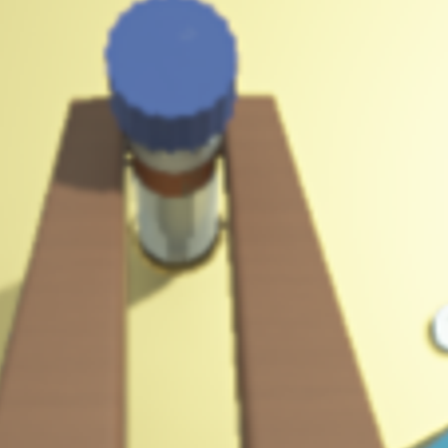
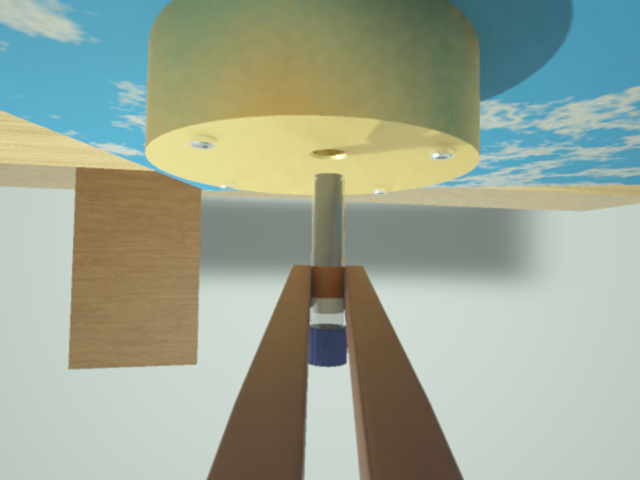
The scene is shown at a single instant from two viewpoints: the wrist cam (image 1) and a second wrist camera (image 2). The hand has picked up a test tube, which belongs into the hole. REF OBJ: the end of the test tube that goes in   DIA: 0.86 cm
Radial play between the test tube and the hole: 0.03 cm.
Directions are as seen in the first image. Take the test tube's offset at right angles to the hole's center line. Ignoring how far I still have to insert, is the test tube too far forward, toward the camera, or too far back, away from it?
It's too far forward.
